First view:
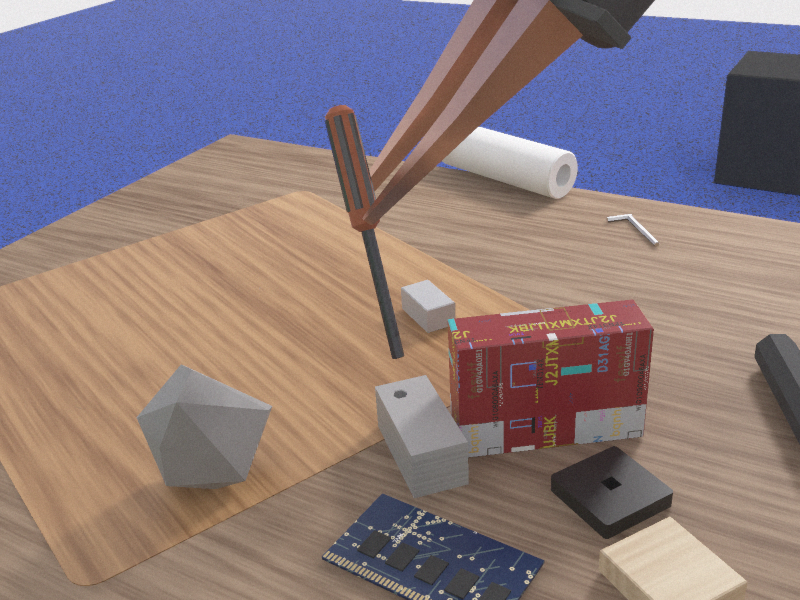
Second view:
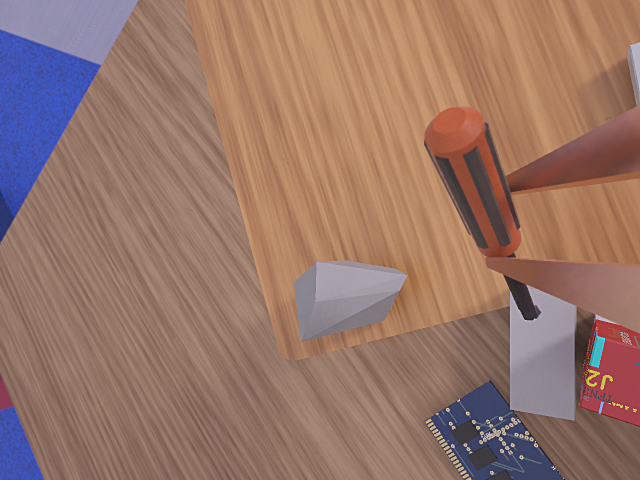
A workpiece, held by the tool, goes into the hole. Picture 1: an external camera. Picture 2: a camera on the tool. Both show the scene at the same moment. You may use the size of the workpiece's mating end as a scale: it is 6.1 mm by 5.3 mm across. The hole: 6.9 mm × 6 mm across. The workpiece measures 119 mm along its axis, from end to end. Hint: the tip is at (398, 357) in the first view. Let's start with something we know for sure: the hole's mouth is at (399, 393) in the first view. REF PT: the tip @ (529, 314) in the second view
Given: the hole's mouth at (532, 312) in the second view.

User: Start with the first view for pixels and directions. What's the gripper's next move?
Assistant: Tilt the workpiece's tail end 9.8° to the right and 27.6° toward the viewer, pivoting on its tip. Move the workpiece 0.18 cm toward the viewer. Then slide it straight in.
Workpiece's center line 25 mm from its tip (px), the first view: (385, 305)
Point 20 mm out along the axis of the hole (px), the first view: (397, 358)
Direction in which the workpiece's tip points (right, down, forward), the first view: [0.24, 0.97, 0.04]
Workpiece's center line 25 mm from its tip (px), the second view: (519, 290)
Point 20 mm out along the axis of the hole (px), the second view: (526, 318)
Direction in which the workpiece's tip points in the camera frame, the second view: [0.48, 0.48, 0.73]
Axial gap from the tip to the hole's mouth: 1.93 cm
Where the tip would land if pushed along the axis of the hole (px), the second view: (534, 308)
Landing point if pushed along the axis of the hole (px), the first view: (400, 391)

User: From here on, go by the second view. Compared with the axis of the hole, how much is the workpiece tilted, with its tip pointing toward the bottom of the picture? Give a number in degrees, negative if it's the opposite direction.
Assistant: 29.0

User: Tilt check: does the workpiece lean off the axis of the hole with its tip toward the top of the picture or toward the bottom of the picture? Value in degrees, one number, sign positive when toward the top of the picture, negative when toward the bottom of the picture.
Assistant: -29.0
